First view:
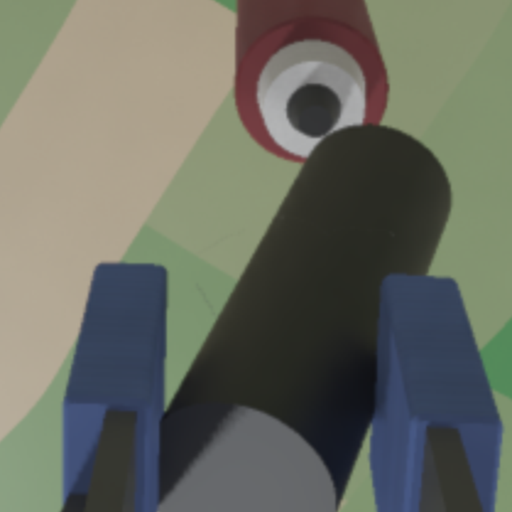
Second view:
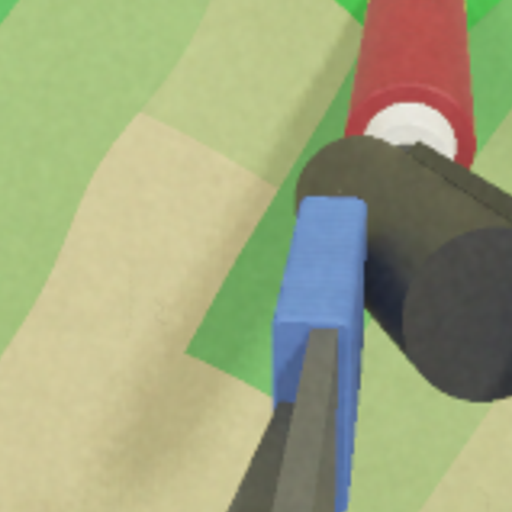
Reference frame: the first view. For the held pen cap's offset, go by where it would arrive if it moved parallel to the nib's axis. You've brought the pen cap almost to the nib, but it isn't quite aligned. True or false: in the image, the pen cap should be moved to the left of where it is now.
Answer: True

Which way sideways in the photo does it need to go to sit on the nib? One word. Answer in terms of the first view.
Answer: left

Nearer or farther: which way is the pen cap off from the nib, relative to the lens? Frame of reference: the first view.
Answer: Farther

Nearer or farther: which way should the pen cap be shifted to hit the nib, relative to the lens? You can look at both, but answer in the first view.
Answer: Nearer

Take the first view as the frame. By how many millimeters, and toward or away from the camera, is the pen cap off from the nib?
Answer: 5 mm away from the camera.

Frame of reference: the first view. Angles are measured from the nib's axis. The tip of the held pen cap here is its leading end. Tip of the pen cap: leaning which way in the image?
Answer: Right

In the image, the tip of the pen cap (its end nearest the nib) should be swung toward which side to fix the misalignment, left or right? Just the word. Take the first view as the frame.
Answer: left

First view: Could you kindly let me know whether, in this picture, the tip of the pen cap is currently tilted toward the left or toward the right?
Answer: The tip is tilted toward the right.

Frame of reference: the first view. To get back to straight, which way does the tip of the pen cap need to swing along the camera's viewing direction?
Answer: Away from the camera
